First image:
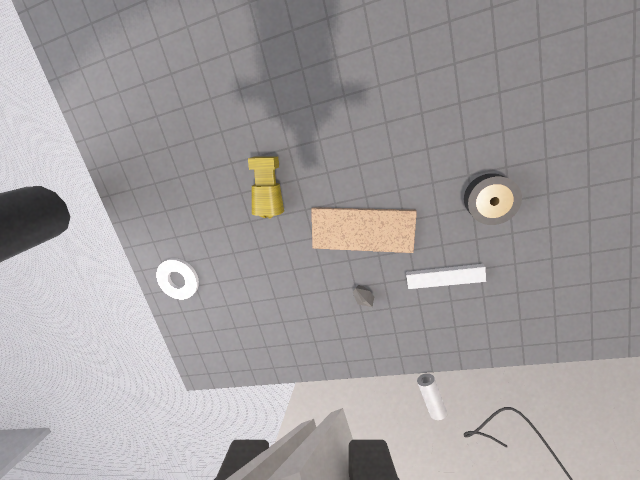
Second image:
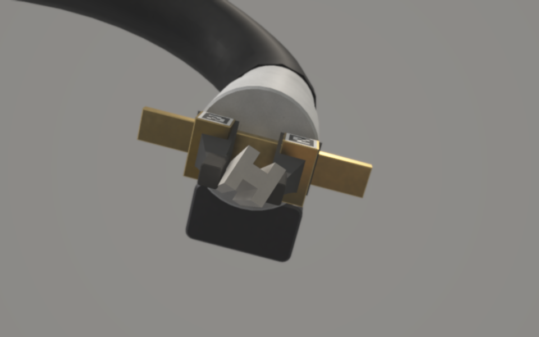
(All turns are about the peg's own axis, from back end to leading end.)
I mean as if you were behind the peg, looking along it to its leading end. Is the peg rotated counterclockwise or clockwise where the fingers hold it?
Counterclockwise
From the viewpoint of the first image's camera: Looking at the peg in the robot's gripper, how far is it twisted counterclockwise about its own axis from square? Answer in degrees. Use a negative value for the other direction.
18
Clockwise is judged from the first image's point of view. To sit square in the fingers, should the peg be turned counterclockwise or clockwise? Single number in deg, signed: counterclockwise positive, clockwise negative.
-18
